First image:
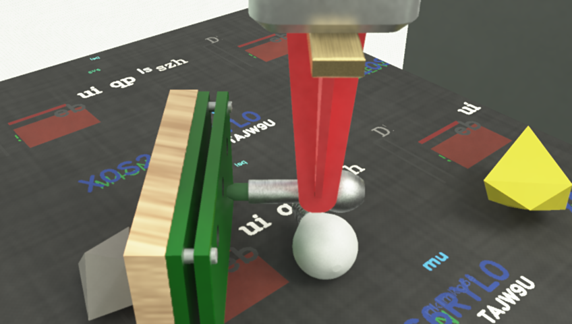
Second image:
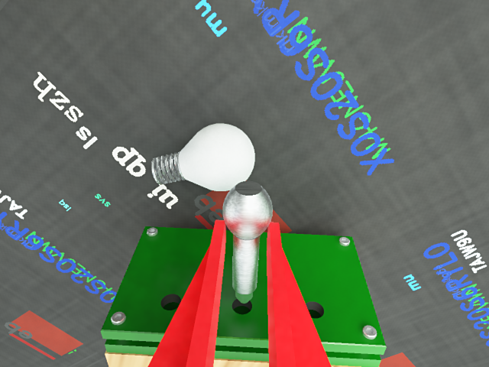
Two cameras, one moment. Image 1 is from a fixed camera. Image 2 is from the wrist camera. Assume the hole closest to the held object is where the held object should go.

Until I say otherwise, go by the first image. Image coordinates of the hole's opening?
[222, 187]

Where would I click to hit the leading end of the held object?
[226, 191]

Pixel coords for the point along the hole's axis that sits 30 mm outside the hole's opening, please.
[294, 186]

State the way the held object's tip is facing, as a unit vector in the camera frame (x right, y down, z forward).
[-1.00, 0.01, -0.02]

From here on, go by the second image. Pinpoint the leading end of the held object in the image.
[243, 299]

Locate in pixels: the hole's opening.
[242, 305]

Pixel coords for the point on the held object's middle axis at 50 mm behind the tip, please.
[247, 206]

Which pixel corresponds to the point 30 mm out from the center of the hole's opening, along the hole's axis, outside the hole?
[244, 254]

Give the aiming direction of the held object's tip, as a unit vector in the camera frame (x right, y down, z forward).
[-0.03, 0.84, 0.54]

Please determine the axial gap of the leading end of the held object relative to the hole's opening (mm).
2 mm

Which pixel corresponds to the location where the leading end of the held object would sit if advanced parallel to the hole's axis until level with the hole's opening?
[243, 302]

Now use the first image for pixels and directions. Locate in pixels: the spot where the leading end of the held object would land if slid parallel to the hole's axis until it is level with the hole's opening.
[223, 191]

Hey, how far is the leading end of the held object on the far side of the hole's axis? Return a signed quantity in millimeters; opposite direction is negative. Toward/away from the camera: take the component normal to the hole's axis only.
1

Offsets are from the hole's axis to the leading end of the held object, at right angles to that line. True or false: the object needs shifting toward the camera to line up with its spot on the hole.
True

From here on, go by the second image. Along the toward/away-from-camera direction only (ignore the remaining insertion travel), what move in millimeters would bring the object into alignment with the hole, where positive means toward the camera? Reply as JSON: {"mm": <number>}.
{"mm": 2}

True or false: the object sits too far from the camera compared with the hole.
True
